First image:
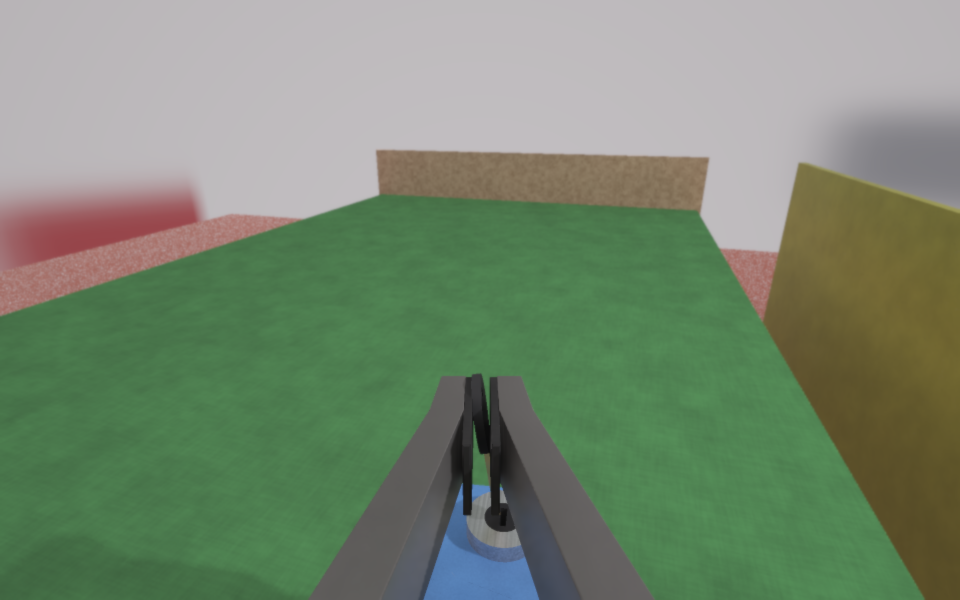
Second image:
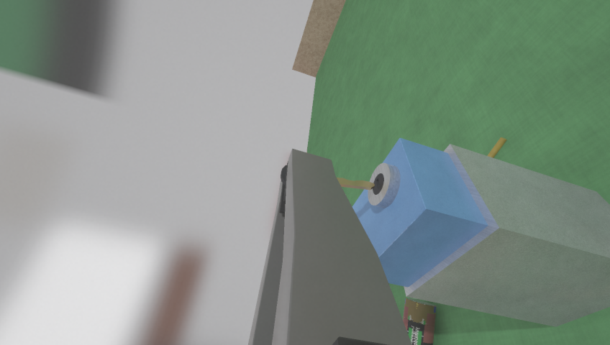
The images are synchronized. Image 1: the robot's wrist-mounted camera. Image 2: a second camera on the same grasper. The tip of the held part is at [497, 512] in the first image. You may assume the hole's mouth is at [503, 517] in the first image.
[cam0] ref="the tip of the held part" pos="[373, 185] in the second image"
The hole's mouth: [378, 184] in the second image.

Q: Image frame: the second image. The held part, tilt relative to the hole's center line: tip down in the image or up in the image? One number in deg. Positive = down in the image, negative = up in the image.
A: -8
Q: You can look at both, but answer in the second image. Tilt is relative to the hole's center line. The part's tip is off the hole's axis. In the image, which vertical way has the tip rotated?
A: Up
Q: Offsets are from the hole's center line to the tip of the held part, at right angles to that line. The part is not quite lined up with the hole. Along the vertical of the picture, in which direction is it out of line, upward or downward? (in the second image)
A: Downward
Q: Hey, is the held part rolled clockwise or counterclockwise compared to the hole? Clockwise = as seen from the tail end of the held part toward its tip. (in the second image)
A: counterclockwise
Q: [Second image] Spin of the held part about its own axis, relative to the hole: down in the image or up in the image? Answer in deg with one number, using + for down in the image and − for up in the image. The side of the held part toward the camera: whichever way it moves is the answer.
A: -8
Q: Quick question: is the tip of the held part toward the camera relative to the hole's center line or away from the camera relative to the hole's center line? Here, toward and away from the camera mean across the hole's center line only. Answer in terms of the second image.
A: away
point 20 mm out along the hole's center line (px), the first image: [503, 472]
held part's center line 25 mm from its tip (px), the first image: [488, 459]
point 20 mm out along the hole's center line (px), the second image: [347, 175]
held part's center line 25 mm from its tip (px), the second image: [334, 180]
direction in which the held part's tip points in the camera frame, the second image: [0.98, 0.12, 0.15]
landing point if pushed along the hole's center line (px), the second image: [376, 186]
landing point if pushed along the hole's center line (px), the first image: [497, 516]
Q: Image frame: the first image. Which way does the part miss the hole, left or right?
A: left
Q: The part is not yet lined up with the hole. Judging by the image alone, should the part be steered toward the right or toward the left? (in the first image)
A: Toward the right
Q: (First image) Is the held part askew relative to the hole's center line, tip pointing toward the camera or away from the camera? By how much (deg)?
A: 4° away
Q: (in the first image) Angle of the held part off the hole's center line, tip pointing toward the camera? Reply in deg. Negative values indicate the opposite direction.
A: -4
